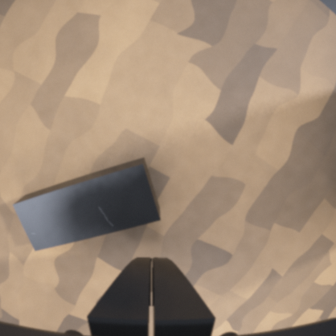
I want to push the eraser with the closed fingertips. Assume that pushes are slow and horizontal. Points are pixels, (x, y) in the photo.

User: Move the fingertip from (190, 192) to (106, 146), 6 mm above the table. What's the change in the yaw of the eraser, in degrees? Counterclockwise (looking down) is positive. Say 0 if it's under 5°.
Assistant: 33
